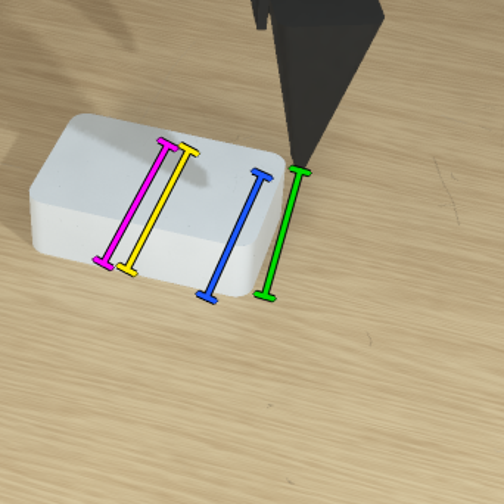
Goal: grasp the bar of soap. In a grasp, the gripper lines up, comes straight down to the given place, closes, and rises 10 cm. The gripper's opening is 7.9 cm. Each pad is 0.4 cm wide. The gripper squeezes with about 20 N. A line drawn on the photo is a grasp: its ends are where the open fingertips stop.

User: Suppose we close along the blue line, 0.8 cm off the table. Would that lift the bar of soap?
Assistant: Yes
